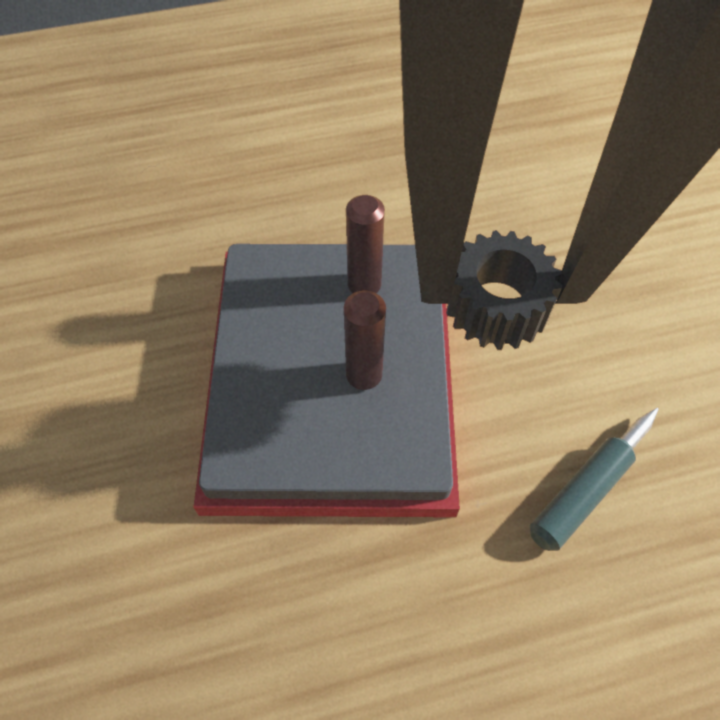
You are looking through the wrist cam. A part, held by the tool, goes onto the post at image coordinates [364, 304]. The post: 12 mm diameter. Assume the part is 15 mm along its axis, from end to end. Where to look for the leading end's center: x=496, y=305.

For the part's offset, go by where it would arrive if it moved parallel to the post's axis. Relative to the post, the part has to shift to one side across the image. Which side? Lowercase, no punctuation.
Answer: left

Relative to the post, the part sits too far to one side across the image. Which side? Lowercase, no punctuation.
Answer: right

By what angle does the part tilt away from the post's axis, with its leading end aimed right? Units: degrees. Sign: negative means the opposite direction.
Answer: 0
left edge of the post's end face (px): x=350, y=301
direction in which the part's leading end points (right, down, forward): [0.00, 0.50, 0.87]

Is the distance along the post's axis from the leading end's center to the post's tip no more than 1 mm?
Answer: yes
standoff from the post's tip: 0.1 mm
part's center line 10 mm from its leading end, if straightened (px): x=503, y=284
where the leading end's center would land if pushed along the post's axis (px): x=496, y=306
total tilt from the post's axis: 0°
